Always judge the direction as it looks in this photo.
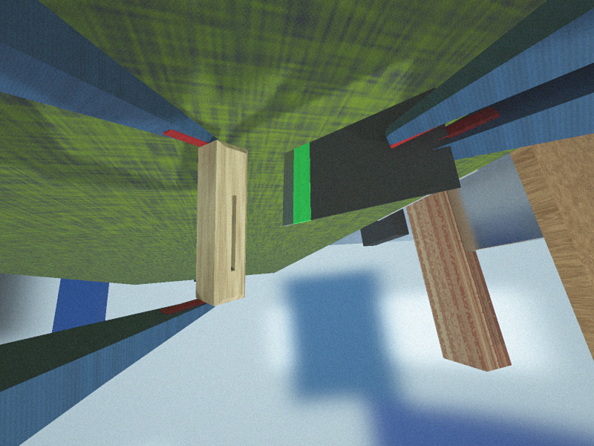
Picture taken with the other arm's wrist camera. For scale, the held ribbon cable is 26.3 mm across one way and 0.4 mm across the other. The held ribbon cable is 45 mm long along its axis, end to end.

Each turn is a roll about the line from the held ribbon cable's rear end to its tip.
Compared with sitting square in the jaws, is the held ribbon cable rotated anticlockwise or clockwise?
Anticlockwise
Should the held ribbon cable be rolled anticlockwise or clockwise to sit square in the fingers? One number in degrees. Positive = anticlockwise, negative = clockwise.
-31.5
